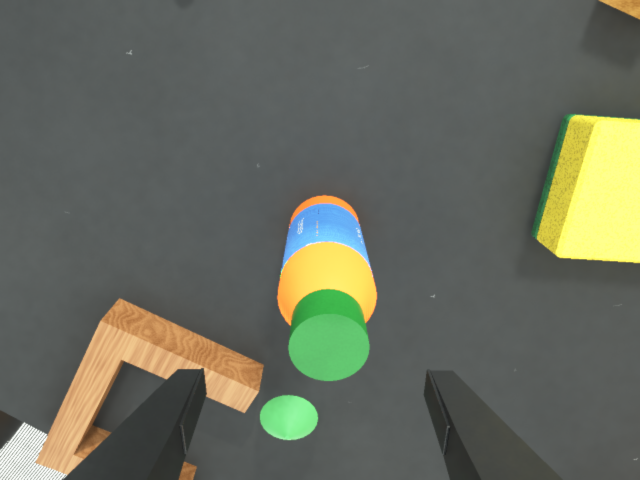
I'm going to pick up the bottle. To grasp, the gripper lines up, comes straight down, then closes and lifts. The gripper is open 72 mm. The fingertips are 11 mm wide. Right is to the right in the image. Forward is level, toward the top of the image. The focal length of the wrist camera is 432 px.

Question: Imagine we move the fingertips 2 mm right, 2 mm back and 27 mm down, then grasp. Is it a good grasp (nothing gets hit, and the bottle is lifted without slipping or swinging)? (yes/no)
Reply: yes

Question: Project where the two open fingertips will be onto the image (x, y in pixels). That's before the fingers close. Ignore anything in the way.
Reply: (229, 336) and (414, 337)

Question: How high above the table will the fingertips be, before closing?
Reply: 99 mm

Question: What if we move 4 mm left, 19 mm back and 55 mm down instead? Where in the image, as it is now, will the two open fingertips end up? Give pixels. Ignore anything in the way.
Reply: (230, 332) and (386, 333)

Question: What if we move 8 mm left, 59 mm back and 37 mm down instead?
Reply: (219, 428) and (376, 429)

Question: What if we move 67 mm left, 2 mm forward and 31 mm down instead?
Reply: (53, 324) and (237, 325)

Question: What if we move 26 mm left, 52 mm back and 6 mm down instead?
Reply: (156, 478) and (342, 479)

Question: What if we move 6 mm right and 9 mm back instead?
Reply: (224, 402) and (439, 403)

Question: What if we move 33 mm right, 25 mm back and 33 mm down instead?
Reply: (308, 375) and (478, 376)

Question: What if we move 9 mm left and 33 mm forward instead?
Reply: (165, 291) and (406, 292)

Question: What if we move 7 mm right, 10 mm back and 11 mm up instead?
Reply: (222, 428) and (451, 429)
